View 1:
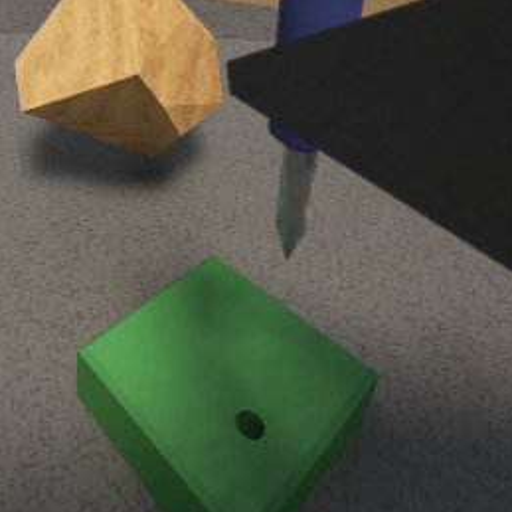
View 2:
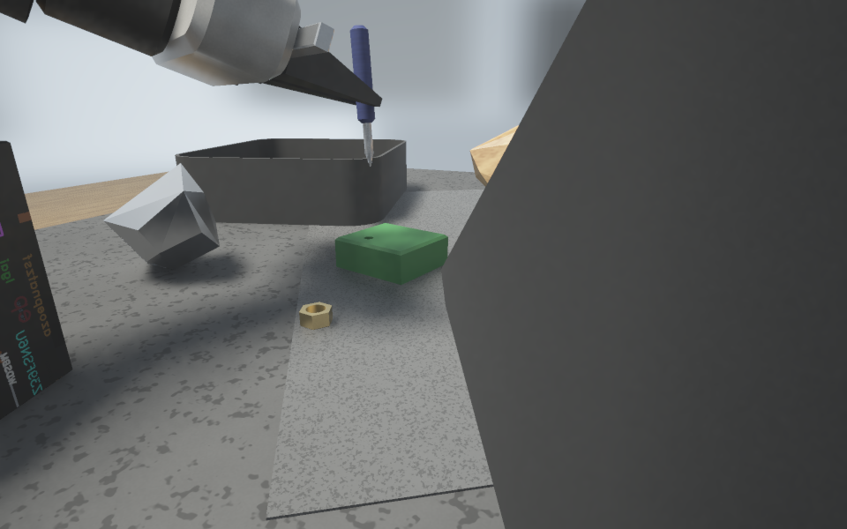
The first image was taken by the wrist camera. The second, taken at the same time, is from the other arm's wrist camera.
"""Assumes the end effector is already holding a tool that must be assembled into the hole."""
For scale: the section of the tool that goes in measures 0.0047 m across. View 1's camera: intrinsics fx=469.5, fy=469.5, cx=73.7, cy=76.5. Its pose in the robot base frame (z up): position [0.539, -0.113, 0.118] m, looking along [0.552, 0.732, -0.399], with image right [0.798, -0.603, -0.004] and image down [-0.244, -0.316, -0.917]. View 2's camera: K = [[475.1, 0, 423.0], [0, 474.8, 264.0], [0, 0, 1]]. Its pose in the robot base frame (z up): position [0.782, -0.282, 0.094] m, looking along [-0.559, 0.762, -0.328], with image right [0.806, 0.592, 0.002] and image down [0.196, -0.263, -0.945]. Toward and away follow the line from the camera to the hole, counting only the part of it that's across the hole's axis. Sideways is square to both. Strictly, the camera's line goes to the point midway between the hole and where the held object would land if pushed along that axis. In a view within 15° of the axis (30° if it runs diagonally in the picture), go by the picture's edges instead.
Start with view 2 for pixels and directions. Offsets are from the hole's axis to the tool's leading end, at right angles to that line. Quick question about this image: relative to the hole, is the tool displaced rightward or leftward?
It's displaced rightward.
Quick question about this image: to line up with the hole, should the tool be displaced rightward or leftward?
It should be displaced leftward.
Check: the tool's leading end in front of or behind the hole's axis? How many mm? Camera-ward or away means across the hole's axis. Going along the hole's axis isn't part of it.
0.5 mm in front
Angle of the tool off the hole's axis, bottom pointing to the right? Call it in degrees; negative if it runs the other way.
3
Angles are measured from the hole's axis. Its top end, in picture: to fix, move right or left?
right
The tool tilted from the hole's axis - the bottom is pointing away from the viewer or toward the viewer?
Toward
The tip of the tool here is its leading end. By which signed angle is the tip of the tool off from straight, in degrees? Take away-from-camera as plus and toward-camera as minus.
-5°
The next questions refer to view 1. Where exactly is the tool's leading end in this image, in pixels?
[287, 257]
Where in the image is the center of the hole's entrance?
[250, 424]
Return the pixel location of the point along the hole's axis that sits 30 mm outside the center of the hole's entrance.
[275, 315]
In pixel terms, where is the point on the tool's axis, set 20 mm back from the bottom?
[299, 157]
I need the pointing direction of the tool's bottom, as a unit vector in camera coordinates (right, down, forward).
[0.10, 0.90, 0.43]
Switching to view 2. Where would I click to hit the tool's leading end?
[370, 166]
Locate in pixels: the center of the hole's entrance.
[368, 237]
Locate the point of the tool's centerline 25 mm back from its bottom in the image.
[366, 118]
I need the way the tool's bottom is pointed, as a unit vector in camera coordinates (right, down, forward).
[0.06, 0.97, 0.25]
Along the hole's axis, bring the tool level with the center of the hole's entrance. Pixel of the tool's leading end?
[372, 238]
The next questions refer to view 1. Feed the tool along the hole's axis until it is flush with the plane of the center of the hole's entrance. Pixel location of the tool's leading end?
[251, 412]
